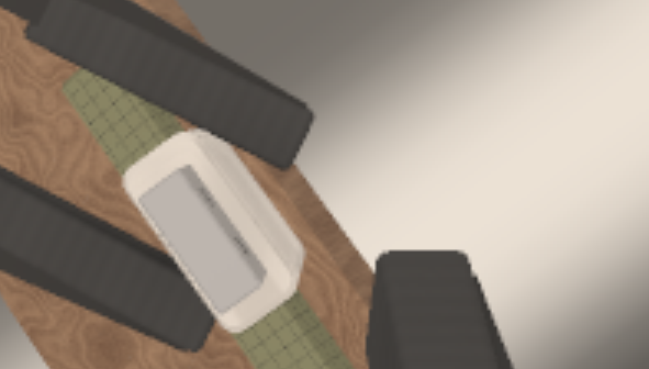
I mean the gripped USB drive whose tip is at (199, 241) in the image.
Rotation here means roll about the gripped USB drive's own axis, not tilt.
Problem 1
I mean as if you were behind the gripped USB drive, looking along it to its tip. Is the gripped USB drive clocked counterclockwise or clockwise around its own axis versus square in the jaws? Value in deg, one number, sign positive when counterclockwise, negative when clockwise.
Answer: 27

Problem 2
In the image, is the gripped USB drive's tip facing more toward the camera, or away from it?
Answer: Toward

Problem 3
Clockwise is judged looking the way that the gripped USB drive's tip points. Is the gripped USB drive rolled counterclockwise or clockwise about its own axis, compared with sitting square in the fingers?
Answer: Counterclockwise
